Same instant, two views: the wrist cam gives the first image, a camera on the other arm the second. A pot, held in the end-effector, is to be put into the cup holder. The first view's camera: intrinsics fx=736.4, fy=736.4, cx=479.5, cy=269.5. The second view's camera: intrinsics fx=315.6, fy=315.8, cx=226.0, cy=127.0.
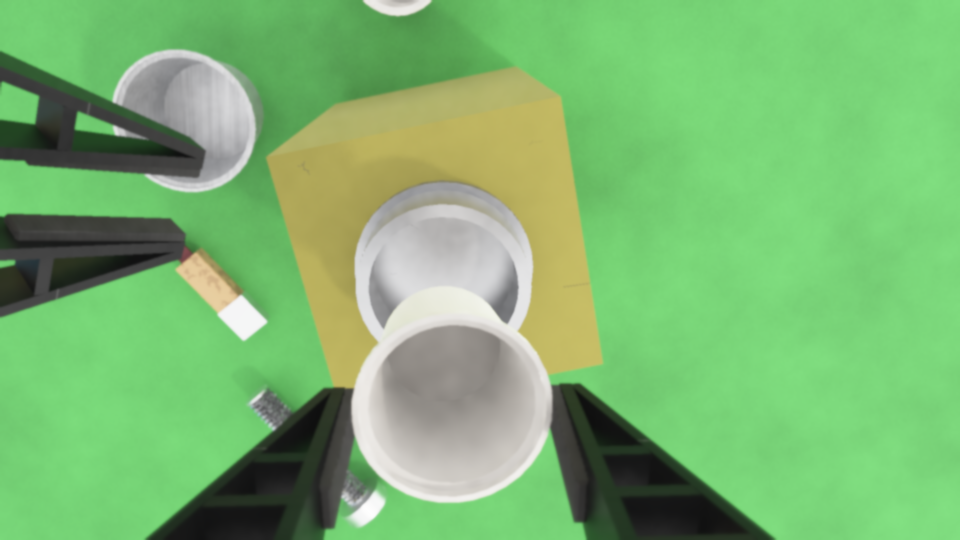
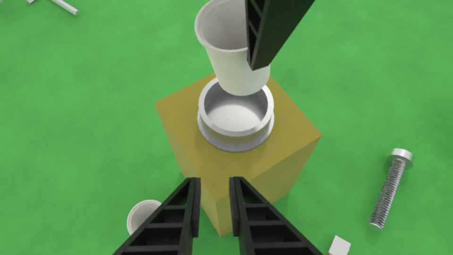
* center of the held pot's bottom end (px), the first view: (443, 345)
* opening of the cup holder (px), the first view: (444, 289)
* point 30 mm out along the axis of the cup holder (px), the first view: (443, 341)
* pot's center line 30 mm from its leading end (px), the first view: (451, 399)
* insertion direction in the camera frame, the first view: [-0.04, -0.32, 0.95]
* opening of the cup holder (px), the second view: (236, 102)
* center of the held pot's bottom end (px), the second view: (243, 73)
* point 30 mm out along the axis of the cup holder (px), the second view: (237, 68)
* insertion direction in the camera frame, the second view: [0.01, 0.47, 0.88]
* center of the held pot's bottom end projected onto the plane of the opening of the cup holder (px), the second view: (241, 101)
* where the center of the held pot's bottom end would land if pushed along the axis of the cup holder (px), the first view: (443, 303)

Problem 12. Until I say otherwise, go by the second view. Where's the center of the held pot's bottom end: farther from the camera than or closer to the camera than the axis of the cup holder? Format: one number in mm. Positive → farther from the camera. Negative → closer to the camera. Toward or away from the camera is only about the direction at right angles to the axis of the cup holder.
1

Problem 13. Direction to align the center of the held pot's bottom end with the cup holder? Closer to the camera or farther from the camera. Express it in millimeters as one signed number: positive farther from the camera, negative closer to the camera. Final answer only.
-1

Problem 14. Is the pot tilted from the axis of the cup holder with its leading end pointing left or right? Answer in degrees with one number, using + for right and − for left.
8

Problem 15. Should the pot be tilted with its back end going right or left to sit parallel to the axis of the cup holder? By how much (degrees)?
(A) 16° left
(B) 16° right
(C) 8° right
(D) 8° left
C

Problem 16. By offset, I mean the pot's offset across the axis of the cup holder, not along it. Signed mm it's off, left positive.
-3 mm

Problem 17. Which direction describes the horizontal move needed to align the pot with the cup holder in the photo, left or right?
Left
